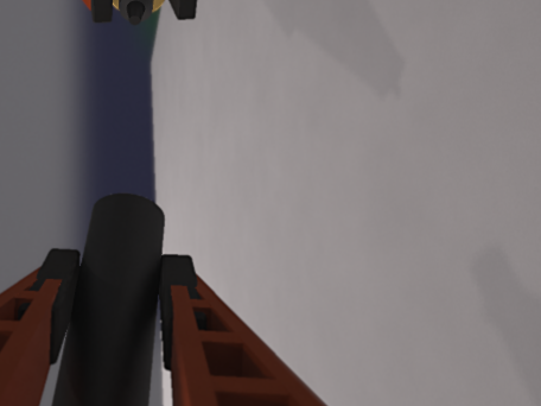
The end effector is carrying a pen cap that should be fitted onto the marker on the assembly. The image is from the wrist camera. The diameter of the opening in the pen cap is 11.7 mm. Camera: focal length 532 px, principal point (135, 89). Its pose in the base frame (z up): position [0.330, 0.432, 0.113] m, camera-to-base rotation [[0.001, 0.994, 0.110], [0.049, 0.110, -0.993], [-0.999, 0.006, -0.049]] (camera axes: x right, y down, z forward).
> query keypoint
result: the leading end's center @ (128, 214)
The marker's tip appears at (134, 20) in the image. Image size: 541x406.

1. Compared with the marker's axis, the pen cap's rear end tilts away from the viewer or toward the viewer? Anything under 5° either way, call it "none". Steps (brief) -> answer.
If it were straight, the pen cap would be seen about 57° from end-on
It's seen about 56° from end-on
Its rear end leans 57 - 56 = 1° toward the viewer, so its leading end points away from the viewer
Final answer: none
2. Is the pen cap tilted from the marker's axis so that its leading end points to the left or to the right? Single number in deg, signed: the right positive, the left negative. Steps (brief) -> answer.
Leading end at (128, 214)
30 mm back along its center line: (104, 375)
If it were straight, that would be at (118, 377)
The difference has a component of 13.7 px to the left
At about 6.35 px/mm, that's 13.7 / 6.35 = 2.2 mm
Its rear end leans asin(2.2 / 30) = 4° that way, so its leading end points to the right
Final answer: 4
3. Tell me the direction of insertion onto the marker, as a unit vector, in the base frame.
[-0.60, -0.80, -0.08]
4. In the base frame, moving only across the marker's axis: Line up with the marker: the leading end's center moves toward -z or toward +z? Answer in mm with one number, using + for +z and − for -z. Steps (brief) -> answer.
Move to the right ≈ -1.7 mm, along [0.07, 0.05, -1.00]
Move away from the viewer ≈ -1.4 mm, along [0.80, -0.60, 0.02]
z: -1.7 × -1.0 + -1.4 × 0.02 = 1.7 mm
Final answer: 1.7
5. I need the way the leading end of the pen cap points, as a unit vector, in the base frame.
[-0.59, -0.79, -0.15]
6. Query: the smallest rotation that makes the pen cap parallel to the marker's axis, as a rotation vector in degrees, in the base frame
[-3, 3, -1]
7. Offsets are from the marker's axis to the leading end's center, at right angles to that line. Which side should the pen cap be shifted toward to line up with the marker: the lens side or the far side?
the lens side
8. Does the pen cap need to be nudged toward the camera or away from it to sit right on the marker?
Toward it
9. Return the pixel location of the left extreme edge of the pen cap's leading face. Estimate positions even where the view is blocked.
(92, 209)
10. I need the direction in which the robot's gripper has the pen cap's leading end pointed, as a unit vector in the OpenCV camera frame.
[0.11, -0.67, 0.73]
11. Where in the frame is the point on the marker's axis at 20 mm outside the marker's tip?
(131, 66)
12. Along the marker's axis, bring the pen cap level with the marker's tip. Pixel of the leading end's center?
(140, 25)
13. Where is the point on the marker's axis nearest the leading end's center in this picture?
(120, 209)
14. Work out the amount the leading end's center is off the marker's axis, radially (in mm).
2.2
